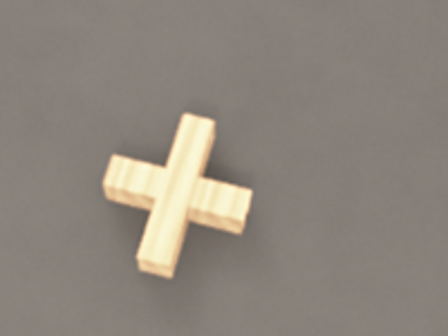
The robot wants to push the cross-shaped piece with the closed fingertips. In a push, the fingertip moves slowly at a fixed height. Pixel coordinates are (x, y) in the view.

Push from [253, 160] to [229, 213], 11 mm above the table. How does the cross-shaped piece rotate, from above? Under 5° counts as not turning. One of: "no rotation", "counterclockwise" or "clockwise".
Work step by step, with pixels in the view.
In the view, it goes mostly down.
The center of mass is at [177, 194].
The push's line passes right of the center of mass.
Pushing down, right of the center of mass, turns it clockwise.
Answer: clockwise
